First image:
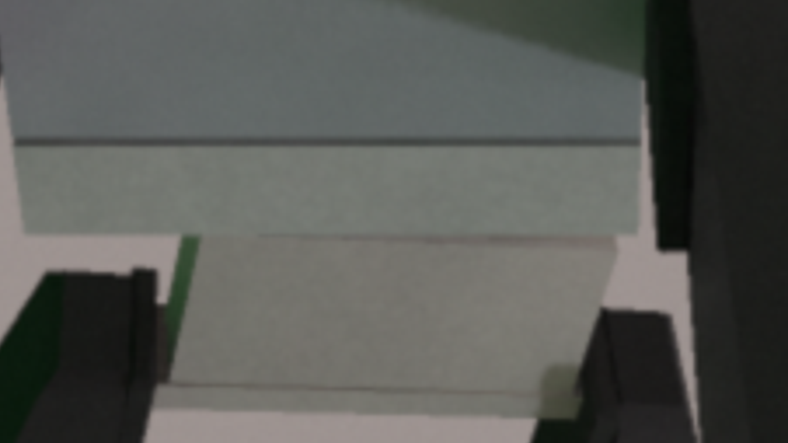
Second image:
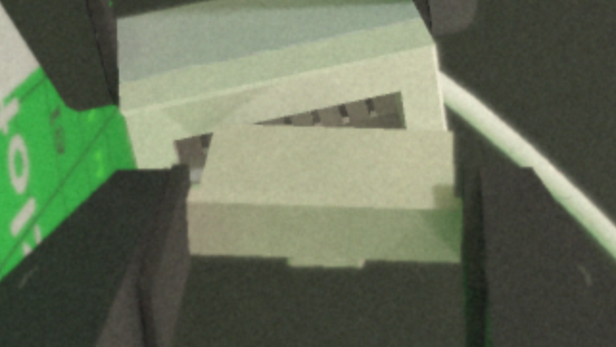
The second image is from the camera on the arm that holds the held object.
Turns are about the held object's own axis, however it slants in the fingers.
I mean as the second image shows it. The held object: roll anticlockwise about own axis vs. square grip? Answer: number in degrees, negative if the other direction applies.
-2.5
